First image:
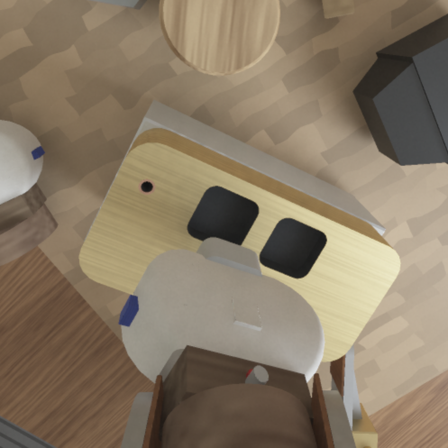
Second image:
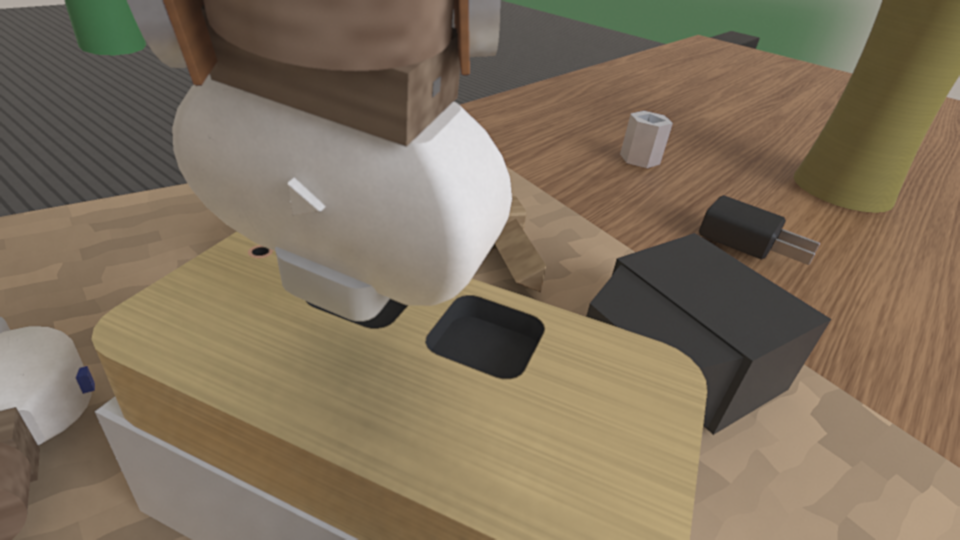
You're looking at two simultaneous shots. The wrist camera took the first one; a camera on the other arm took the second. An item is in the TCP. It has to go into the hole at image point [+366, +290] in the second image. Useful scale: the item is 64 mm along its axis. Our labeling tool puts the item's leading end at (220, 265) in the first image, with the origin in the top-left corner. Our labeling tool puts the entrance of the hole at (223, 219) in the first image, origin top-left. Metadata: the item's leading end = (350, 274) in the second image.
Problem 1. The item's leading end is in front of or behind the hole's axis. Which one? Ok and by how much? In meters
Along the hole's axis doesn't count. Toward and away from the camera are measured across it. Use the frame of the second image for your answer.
in front, 0.0105 m
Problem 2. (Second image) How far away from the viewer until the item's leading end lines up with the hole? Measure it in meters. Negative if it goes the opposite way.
0.0105
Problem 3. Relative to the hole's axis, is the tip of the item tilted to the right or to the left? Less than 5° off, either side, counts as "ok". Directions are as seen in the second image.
ok
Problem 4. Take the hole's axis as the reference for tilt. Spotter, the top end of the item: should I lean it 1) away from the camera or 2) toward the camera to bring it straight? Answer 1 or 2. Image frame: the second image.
1
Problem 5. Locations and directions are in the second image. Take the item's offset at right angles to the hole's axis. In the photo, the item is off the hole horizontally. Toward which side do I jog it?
The right side
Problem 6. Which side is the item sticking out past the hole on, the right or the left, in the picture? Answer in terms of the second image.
left
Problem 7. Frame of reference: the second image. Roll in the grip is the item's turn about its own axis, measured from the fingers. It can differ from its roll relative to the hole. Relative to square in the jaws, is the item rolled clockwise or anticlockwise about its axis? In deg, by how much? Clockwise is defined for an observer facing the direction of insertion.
clockwise, 28.0°
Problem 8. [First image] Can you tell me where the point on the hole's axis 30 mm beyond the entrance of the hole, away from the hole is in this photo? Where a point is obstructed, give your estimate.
(231, 267)
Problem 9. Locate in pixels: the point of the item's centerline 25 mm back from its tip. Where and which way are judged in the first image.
(227, 328)
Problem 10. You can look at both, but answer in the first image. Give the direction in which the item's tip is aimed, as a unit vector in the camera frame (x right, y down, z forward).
[-0.12, -0.38, 0.92]
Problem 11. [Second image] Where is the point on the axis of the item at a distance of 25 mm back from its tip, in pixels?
(343, 172)
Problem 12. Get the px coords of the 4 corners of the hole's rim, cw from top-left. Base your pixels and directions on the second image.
(296, 301), (352, 252), (431, 279), (383, 334)
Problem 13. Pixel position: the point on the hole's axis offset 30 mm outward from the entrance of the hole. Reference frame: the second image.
(363, 172)
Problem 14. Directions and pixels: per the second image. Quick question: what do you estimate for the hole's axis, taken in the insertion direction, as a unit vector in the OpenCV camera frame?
[-0.10, 0.81, 0.58]
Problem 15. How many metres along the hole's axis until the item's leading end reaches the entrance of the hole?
0.0123 m
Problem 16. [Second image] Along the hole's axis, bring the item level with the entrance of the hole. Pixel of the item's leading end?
(352, 320)
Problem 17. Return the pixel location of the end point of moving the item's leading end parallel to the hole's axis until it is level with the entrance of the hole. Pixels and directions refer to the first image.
(218, 246)
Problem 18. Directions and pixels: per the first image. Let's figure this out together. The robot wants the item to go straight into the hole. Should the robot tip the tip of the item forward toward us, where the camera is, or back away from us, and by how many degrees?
Back away from us, 8.9 degrees.
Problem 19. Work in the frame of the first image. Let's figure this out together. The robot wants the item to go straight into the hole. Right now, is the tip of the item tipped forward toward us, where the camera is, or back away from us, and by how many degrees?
Forward toward us, 8.9 degrees.
